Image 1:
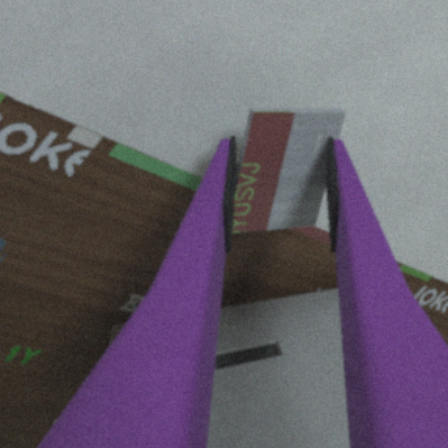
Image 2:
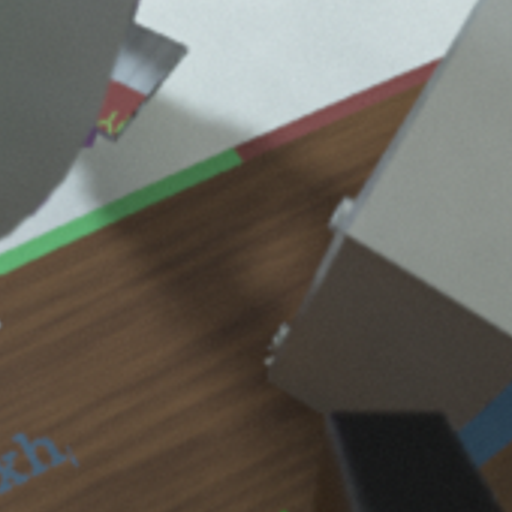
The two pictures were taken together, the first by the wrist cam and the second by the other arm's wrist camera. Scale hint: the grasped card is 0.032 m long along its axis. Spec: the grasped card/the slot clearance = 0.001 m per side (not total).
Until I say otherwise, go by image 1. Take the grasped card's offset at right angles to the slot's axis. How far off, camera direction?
4 mm too far from the camera.
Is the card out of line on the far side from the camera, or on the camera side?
On the far side from the camera, 4 mm.
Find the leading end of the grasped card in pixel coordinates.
(271, 227)
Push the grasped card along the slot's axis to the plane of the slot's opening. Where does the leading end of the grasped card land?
(234, 344)
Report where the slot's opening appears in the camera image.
(234, 356)
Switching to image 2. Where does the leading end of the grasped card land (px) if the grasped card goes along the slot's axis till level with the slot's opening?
(361, 212)
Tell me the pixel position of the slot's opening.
(363, 207)
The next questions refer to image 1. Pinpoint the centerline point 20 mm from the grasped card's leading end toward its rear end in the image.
(288, 155)
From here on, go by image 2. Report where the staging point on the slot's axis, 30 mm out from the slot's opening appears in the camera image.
(210, 118)
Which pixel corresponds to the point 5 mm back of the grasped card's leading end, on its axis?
(128, 81)
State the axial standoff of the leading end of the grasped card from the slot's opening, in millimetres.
42 mm
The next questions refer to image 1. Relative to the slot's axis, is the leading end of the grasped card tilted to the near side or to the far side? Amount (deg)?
Near side, 7 deg
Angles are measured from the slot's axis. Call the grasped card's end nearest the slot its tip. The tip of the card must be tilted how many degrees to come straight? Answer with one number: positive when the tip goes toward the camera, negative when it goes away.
-7°
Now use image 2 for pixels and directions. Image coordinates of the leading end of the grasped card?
(152, 93)
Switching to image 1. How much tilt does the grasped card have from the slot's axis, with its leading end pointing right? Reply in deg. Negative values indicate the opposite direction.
3
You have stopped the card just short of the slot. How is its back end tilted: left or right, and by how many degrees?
Left, 3°
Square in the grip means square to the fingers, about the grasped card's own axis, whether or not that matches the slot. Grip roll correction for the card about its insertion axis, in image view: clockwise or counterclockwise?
clockwise
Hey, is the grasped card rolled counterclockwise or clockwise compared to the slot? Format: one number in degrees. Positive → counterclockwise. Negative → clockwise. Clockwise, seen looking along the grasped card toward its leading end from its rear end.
0
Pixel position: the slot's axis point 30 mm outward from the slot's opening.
(260, 274)
